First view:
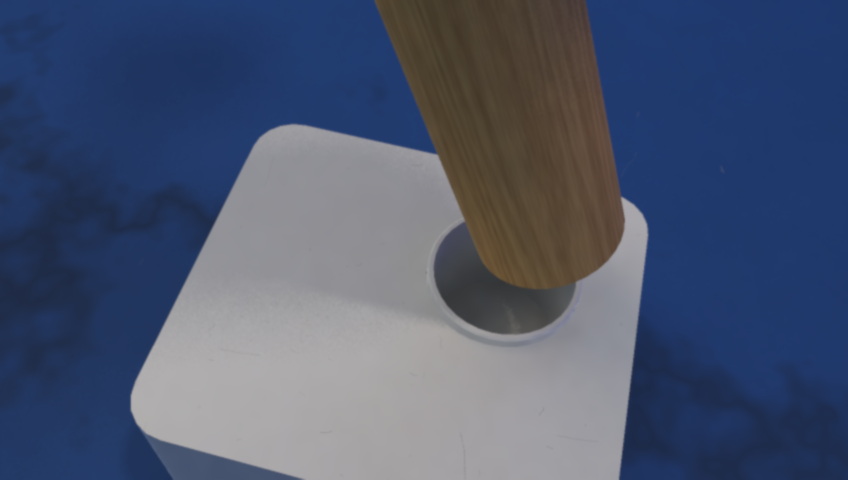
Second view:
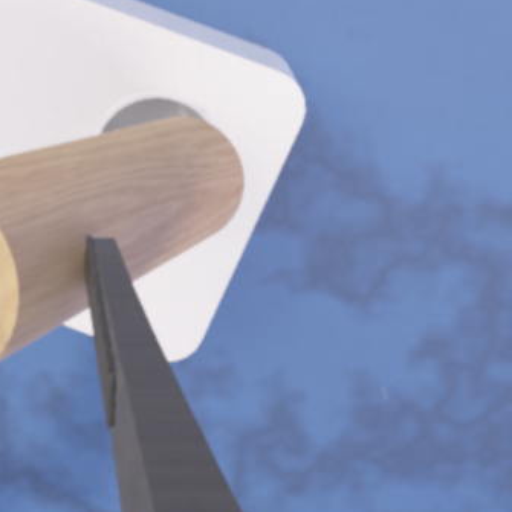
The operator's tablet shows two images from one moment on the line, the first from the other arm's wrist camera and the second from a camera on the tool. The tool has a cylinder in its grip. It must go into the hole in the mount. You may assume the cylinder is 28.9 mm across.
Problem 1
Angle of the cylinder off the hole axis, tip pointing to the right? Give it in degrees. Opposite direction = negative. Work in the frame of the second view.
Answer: 19.0
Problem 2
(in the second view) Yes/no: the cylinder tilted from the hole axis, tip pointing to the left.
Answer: No
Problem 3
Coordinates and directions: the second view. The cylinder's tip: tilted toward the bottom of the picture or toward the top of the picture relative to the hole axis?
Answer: Down
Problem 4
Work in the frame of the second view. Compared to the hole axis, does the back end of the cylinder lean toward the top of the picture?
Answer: Yes
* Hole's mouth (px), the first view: (504, 271)
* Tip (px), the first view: (548, 227)
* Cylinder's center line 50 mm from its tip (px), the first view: (486, 16)
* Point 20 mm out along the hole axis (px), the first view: (518, 214)
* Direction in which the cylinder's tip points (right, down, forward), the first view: [0.30, 0.61, 0.73]
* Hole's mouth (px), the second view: (156, 158)
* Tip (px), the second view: (182, 179)
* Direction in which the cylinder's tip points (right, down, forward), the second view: [0.47, -0.18, 0.87]
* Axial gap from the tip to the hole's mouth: 16.1 mm
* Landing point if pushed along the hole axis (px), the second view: (182, 161)
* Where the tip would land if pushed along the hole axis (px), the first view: (535, 271)
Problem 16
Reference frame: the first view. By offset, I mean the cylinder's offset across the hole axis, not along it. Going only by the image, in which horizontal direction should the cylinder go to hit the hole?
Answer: Leftward
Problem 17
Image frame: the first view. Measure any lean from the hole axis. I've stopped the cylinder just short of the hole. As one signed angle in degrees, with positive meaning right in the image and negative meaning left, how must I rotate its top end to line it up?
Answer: 20.2°
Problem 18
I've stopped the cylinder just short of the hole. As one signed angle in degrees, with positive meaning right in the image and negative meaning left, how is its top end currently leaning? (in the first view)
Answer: -20.2°
